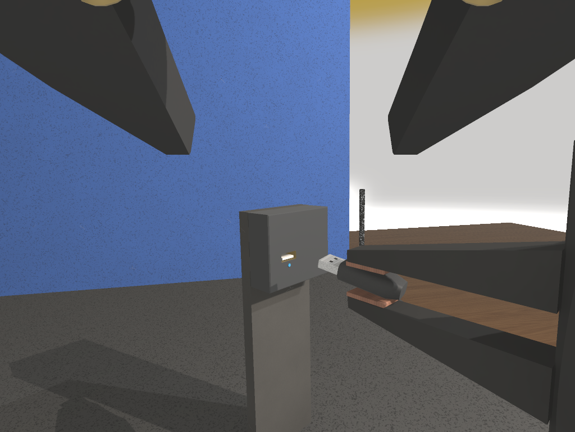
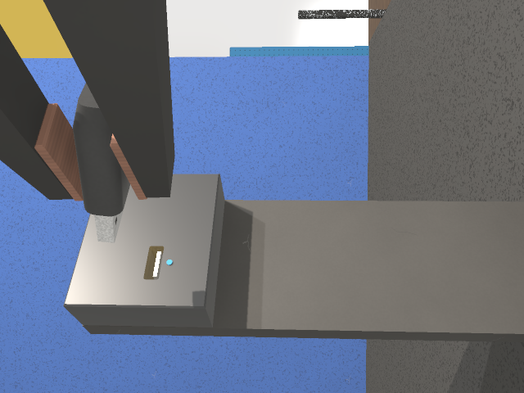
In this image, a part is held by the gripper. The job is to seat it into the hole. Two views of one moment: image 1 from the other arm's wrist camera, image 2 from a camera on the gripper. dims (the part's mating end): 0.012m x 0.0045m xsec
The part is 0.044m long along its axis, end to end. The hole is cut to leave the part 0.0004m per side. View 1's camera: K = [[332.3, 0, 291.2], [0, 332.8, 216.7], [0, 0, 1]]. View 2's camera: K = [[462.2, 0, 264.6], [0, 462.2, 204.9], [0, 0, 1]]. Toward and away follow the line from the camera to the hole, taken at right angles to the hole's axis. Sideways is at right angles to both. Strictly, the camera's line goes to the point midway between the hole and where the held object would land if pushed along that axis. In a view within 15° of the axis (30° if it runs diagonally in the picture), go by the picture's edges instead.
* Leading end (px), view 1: x=323, y=260
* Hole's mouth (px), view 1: x=288, y=256
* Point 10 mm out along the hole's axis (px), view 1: x=300, y=259
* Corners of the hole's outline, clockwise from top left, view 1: x=281, y=254, x=296, y=250, x=296, y=258, x=281, y=262
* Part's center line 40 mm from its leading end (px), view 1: x=396, y=288
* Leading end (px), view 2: x=110, y=226
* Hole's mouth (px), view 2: x=153, y=262
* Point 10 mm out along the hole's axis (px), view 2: x=146, y=248
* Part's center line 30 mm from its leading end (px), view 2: x=103, y=142
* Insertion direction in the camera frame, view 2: [0.03, 0.56, 0.83]
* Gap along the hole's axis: 31 mm
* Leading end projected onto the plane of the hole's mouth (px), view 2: x=139, y=275
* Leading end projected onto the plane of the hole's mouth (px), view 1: x=283, y=251
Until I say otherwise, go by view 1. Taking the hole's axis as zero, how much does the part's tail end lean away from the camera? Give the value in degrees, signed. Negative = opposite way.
13.9
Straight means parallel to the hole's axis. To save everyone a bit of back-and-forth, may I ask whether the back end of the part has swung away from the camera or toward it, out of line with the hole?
Away
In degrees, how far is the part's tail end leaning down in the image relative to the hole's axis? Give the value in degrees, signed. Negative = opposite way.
7.5
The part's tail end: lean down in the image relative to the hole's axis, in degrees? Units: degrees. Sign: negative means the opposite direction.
7.5
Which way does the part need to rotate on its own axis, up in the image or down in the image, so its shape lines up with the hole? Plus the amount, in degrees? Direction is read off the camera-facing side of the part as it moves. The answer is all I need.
Up, 1.8°
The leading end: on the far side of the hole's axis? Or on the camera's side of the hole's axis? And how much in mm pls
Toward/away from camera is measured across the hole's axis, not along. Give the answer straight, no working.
Camera's side, 6 mm
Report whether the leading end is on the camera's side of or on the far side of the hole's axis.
Camera's side
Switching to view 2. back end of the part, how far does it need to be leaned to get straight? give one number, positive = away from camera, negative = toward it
-2.0°
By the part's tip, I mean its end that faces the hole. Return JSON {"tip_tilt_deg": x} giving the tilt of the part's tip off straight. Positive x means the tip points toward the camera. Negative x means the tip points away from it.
{"tip_tilt_deg": 2.0}
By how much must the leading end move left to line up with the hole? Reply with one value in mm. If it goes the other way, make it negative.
-6
